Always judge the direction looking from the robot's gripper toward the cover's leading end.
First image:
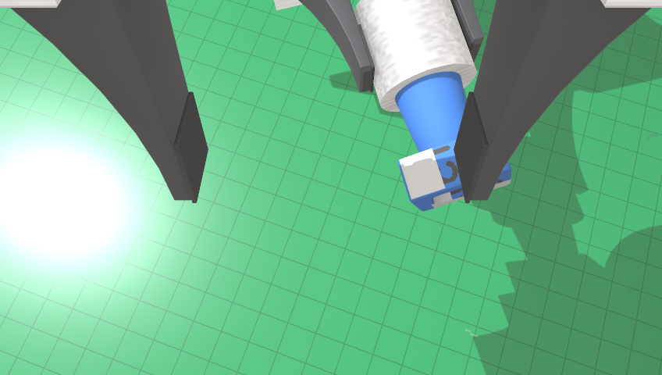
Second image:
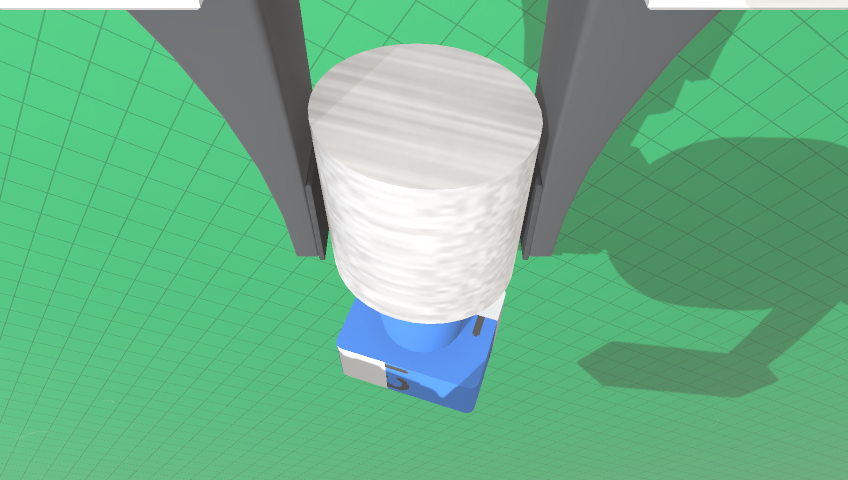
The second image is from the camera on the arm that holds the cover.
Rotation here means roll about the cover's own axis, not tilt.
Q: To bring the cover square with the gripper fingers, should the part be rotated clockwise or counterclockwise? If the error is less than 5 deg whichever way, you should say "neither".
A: Counterclockwise
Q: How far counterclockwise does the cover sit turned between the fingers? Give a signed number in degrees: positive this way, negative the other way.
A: -18.4
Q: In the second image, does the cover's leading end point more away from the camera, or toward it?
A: Away
